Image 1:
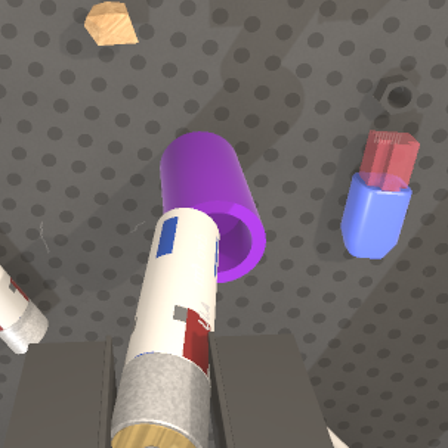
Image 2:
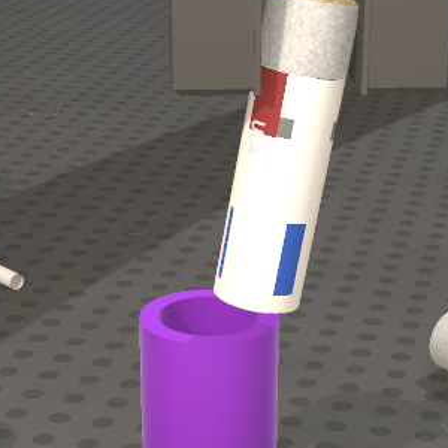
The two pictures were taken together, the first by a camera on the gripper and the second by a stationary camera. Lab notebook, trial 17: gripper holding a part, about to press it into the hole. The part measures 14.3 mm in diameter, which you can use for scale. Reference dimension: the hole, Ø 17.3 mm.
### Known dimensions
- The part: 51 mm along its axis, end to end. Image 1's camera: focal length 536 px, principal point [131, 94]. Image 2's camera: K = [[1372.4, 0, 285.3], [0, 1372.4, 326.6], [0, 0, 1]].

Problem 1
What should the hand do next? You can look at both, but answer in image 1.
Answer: Swing the part's tail end 10.4° right, pivoting on its tip. Shift the part 6.1 mm right and 8.5 mm to the far side. Then slide it straight in.

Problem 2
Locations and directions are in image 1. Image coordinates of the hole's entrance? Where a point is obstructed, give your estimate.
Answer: [215, 243]

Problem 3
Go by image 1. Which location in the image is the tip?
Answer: [187, 233]

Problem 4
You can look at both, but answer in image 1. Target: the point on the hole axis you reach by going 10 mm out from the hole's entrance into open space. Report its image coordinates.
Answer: [222, 271]

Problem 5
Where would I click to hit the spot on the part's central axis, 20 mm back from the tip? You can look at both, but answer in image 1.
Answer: [177, 298]

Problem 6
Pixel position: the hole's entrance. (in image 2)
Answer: [209, 315]

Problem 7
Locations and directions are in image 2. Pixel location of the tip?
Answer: [255, 299]

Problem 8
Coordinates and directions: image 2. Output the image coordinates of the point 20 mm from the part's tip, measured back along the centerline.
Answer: [278, 182]

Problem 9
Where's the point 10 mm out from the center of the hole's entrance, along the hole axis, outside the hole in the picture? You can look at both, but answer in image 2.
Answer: [209, 260]

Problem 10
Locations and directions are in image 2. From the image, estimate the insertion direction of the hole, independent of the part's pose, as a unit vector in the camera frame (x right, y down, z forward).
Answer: [-0.02, 0.92, 0.40]

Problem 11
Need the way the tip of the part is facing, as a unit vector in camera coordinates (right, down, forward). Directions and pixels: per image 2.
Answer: [-0.19, 0.92, 0.34]

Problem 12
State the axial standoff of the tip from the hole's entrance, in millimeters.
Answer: 5.9

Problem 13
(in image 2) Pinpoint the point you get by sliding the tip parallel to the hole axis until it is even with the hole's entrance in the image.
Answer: [255, 332]

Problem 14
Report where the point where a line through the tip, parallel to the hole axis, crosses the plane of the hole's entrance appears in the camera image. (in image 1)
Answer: [185, 218]
